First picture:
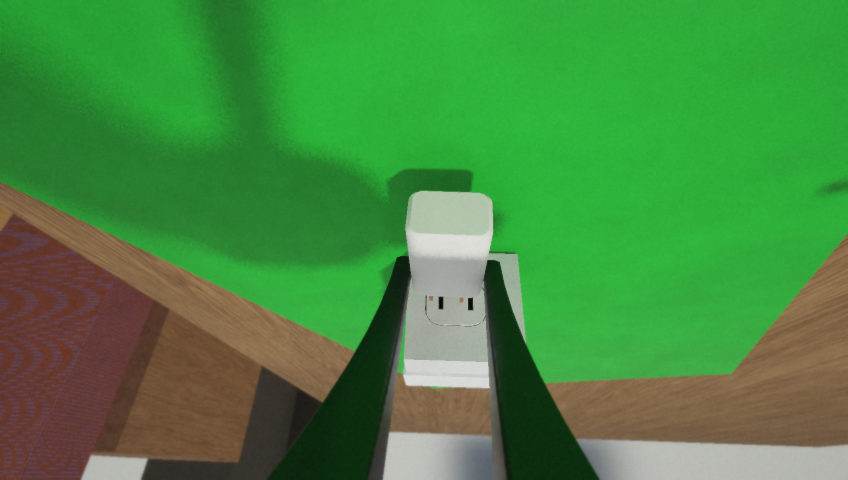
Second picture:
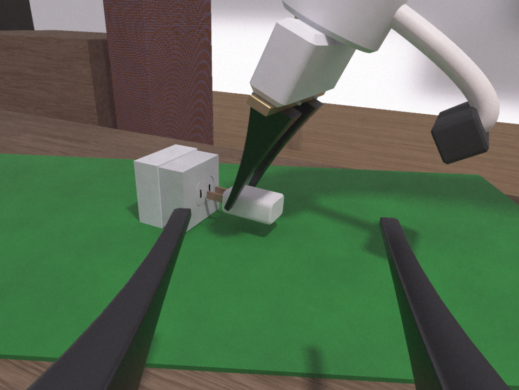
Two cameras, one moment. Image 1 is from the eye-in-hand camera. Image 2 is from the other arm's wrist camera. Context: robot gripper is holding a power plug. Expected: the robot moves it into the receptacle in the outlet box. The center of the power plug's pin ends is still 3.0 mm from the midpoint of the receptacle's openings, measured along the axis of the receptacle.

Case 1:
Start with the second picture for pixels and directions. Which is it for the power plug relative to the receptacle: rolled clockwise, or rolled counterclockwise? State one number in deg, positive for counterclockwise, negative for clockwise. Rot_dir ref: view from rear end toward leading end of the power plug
-1.9
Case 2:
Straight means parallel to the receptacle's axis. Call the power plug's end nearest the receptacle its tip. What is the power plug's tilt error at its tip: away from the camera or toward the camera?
The tip is off by 1.5° toward the camera.
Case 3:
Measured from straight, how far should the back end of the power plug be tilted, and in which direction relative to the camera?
1.5°, toward the camera
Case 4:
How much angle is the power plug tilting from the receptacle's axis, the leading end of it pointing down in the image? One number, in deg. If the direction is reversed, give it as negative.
-1.2
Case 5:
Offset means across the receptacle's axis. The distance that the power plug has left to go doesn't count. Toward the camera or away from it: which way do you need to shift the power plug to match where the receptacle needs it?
Toward
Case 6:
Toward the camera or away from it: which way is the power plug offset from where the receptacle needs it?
Away
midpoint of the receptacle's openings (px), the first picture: [455, 302]
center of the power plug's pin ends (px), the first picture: [446, 295]
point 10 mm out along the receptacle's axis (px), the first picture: [456, 293]
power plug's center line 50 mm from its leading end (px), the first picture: [449, 229]
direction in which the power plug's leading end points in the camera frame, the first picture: [0.03, 0.54, 0.84]
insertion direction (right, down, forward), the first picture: [0.02, 0.51, 0.86]
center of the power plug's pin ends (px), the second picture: [211, 192]
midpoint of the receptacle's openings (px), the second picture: [205, 190]
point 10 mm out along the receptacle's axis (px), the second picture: [215, 193]
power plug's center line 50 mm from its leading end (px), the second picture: [266, 206]
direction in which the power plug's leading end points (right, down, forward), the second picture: [-0.90, -0.22, 0.37]
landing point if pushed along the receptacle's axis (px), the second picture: [208, 191]
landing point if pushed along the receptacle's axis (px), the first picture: [446, 297]
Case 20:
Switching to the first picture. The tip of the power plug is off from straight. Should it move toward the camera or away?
away
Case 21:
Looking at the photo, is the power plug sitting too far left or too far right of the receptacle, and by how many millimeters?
Too far left, 4 mm
